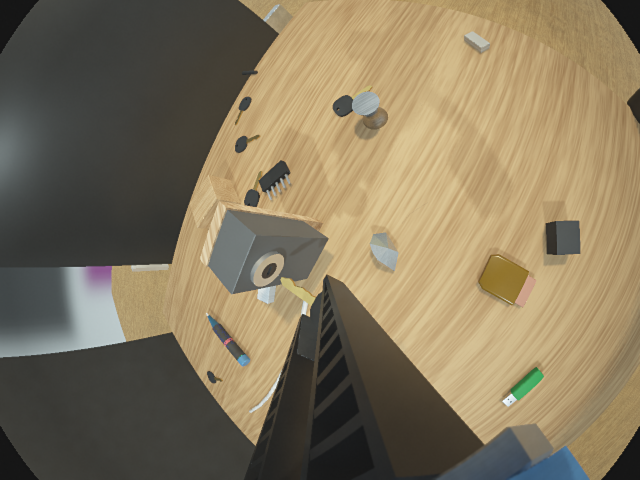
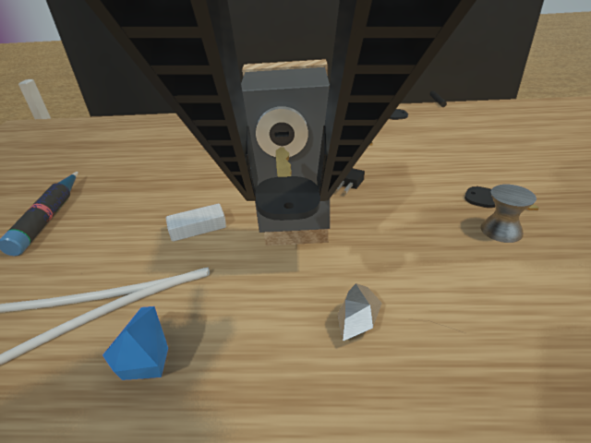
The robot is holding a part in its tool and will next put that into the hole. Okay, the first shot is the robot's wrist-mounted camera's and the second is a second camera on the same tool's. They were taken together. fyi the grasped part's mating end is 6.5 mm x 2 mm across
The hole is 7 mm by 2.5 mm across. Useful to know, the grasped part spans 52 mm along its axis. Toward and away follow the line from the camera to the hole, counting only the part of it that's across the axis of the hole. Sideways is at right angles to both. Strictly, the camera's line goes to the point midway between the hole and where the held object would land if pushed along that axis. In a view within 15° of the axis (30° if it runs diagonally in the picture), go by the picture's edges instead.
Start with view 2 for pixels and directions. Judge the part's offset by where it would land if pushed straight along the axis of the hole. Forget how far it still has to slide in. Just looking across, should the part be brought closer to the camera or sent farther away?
closer
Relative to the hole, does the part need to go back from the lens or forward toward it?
Forward toward the lens, 3.9 mm.
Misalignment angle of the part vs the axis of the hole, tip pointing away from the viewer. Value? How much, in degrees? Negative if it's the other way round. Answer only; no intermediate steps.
-3
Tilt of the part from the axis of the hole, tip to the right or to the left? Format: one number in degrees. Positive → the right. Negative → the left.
-4
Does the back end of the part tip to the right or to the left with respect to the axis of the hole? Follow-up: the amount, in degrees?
4° right
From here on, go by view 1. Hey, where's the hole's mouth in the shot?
(269, 270)
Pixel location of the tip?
(281, 278)
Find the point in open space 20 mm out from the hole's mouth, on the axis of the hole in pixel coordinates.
(290, 290)
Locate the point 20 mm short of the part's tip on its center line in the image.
(306, 295)
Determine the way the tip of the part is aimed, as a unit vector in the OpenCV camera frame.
[-0.80, -0.46, 0.40]
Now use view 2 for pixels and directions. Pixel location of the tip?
(282, 149)
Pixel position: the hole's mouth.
(281, 134)
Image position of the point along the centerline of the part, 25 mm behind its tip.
(285, 177)
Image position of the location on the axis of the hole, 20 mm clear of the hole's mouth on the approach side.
(281, 152)
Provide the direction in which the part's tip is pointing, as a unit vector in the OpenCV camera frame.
[-0.08, -0.64, 0.77]
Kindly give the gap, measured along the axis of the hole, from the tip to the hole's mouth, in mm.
8.4
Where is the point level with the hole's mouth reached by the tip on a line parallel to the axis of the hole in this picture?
(282, 141)
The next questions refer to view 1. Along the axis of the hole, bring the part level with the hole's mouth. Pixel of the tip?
(273, 270)
